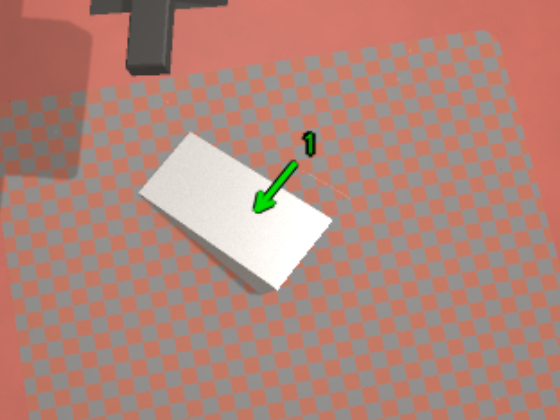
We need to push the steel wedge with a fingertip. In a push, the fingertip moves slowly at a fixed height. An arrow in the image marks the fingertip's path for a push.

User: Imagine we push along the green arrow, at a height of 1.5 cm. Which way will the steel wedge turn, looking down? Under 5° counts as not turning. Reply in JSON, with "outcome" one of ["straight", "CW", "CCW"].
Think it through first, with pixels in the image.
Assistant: The push goes from [294, 164] to [257, 209].
In the image, it goes mostly down.
The center of mass is at [246, 222].
The push's line passes through the center of mass.
Pushing down, through the center of mass, slides it with almost no turn.
Answer: {"outcome": "straight"}
